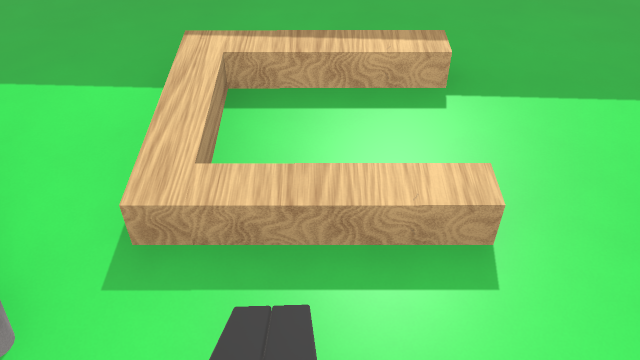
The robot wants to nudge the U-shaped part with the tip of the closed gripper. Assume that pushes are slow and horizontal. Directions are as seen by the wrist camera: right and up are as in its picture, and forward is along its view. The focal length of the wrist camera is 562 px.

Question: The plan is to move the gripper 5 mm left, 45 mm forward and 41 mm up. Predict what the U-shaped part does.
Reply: It slides along with almost no turn.

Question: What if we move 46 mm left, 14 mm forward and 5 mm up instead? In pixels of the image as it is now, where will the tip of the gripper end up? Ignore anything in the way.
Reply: (117, 305)
